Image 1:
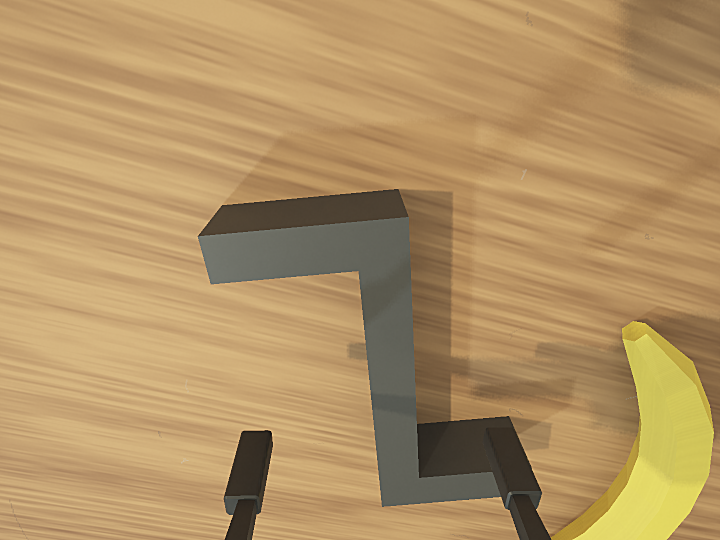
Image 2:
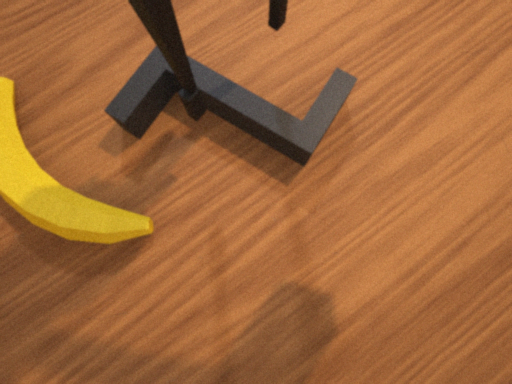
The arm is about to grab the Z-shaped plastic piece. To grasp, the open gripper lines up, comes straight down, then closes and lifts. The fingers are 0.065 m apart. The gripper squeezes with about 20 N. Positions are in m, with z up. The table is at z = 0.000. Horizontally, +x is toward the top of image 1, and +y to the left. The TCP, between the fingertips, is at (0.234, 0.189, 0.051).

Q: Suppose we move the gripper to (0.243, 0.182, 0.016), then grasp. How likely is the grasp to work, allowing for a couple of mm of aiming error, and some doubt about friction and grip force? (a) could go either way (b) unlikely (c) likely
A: c

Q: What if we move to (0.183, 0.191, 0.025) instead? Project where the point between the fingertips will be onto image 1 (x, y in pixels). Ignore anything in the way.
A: (366, 476)

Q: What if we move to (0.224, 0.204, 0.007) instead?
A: (334, 368)

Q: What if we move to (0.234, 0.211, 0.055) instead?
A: (307, 448)

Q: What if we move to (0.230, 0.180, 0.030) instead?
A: (400, 395)

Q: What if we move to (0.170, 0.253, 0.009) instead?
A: (229, 467)

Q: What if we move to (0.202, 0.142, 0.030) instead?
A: (495, 450)
